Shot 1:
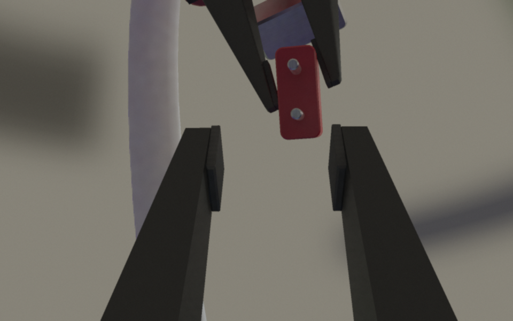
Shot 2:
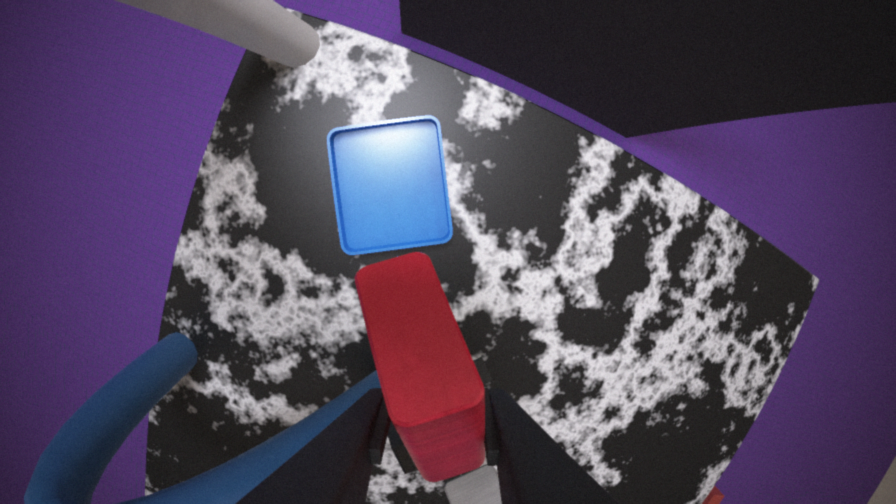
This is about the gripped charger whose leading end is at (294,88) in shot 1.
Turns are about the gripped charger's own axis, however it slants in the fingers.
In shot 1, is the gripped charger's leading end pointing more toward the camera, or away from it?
toward
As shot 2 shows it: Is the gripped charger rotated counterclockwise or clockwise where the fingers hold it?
counterclockwise
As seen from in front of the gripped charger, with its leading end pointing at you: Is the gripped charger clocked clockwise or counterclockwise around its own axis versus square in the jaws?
clockwise
